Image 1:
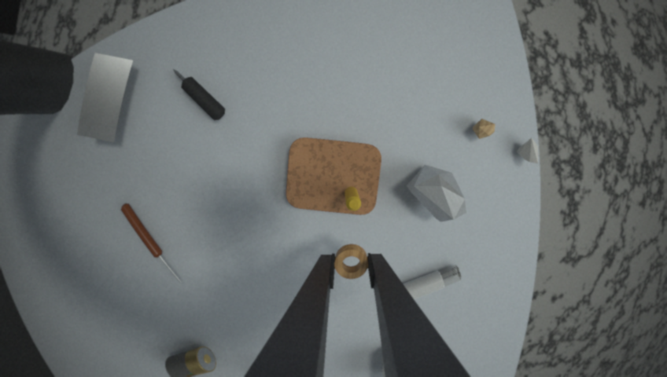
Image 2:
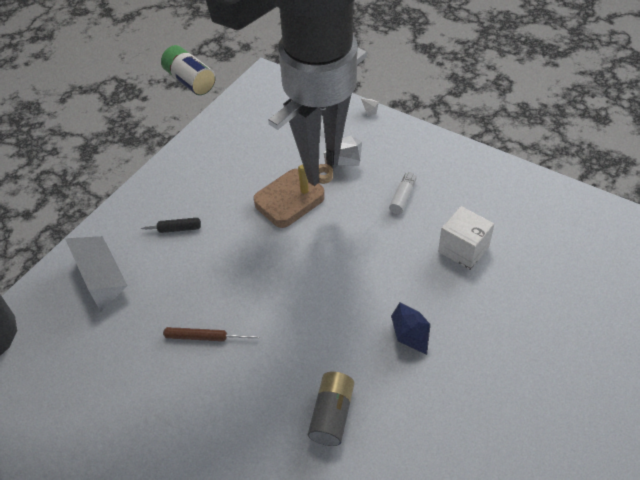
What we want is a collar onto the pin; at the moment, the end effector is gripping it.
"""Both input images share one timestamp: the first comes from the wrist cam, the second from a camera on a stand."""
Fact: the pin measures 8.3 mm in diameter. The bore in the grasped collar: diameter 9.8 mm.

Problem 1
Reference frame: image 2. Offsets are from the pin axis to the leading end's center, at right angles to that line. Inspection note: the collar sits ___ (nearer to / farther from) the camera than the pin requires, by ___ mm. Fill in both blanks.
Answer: Nearer to, 21.5 mm

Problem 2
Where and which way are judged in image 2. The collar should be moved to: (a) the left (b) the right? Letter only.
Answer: a
